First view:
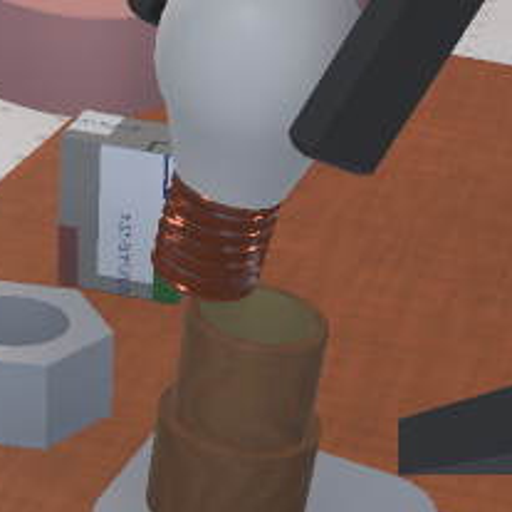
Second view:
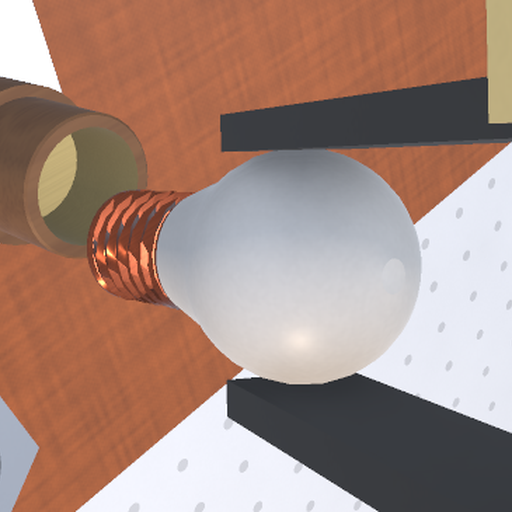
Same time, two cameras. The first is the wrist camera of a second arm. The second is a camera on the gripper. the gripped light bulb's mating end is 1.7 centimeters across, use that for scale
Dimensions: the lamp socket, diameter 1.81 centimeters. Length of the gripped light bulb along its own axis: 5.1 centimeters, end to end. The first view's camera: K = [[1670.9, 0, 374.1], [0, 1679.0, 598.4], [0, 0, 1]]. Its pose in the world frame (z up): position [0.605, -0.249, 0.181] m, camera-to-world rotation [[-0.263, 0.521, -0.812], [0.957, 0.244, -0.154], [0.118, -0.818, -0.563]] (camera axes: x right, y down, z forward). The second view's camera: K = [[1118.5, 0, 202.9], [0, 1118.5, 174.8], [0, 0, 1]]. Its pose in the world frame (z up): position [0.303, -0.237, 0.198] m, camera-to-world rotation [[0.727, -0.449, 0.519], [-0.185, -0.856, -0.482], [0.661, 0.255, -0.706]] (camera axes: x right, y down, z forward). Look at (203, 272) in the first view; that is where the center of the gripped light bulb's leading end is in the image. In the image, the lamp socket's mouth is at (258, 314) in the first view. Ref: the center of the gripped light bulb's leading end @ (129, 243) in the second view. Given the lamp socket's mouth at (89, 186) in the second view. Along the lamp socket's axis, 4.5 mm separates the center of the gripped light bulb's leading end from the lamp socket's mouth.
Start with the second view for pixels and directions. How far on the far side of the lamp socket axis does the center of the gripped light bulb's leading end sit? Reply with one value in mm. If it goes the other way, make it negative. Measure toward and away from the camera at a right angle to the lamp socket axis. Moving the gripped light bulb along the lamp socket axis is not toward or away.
7.3
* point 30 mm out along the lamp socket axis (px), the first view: (291, 128)
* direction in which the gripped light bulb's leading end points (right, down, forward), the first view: [-0.30, 0.70, 0.65]
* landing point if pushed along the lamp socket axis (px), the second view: (111, 237)
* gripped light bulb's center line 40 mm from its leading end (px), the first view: (270, 31)
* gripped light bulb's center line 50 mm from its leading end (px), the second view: (389, 275)
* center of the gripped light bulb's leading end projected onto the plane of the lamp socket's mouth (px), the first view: (199, 299)
